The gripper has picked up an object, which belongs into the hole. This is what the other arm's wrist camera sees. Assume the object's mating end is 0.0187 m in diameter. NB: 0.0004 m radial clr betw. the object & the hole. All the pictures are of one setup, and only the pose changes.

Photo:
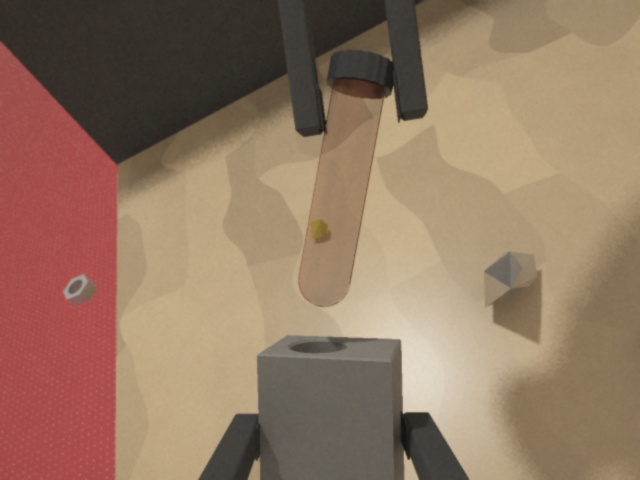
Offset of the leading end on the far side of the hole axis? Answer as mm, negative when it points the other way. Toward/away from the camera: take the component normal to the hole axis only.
7.0

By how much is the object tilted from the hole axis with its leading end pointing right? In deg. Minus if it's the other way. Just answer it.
-11.7
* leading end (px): (319, 306)
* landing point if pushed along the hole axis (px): (320, 340)
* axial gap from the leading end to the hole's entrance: 12.3 mm

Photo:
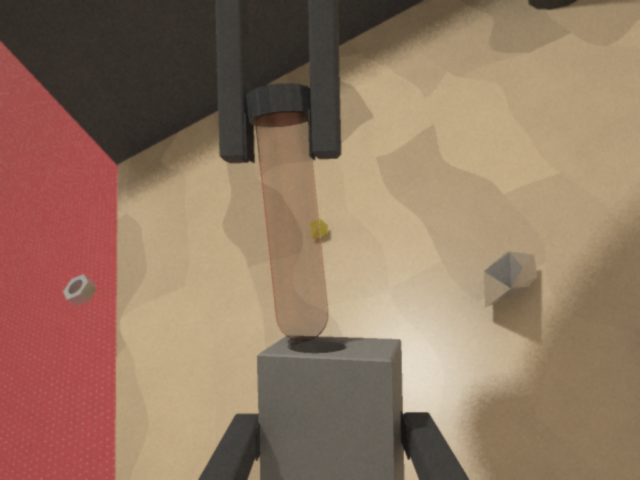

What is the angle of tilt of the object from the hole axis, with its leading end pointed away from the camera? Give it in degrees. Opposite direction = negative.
-0.5

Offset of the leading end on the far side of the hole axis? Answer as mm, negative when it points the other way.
5.5

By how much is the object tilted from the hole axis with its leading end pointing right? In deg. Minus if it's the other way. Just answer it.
4.5
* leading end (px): (304, 340)
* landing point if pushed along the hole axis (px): (305, 342)
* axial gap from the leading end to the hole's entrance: 0.6 mm

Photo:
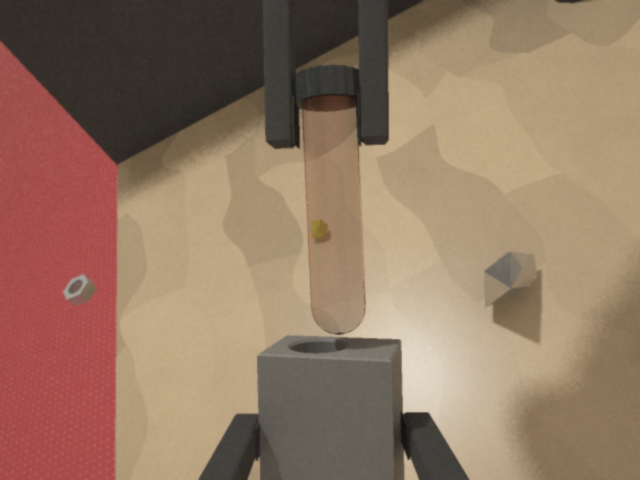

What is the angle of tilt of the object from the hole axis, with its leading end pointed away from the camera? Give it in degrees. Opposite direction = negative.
-0.2

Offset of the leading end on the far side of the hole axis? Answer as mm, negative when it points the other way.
-0.6

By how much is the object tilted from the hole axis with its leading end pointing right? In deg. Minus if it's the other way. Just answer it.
1.1
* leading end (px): (339, 333)
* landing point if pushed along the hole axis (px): (339, 345)
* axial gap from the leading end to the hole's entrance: 4.0 mm

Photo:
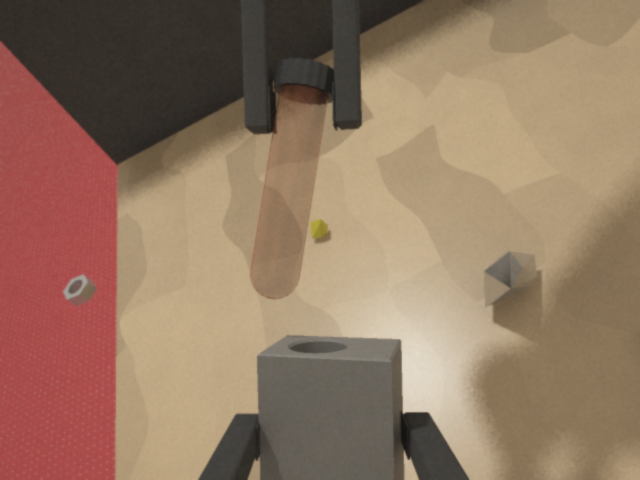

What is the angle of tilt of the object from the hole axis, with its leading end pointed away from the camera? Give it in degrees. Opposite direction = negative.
-2.2

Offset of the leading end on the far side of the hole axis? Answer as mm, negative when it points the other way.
17.3

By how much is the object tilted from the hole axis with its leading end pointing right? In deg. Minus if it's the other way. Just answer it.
-10.6
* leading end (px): (271, 298)
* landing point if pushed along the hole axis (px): (272, 336)
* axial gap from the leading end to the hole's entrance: 14.2 mm

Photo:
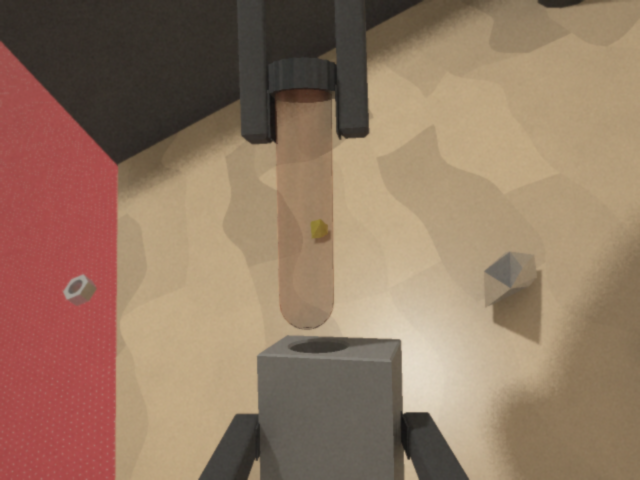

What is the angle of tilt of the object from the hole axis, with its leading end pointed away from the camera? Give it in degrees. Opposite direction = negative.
3.2

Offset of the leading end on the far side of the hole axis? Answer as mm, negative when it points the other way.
0.3

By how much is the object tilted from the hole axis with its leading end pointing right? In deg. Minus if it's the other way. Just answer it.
-0.7
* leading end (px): (307, 328)
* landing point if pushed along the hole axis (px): (307, 345)
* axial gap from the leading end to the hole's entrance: 5.8 mm

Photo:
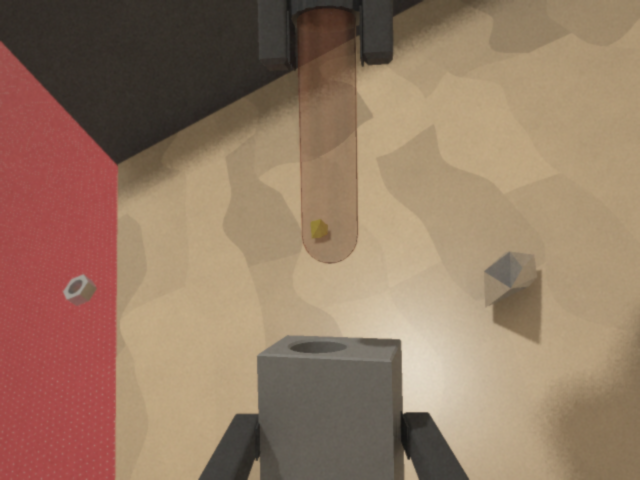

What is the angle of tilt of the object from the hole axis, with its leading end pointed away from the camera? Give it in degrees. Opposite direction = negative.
3.1

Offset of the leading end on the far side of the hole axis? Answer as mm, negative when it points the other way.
-4.6

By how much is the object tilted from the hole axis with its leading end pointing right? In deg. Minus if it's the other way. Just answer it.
-0.5
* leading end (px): (330, 263)
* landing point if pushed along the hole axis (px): (332, 348)
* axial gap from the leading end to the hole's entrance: 28.3 mm
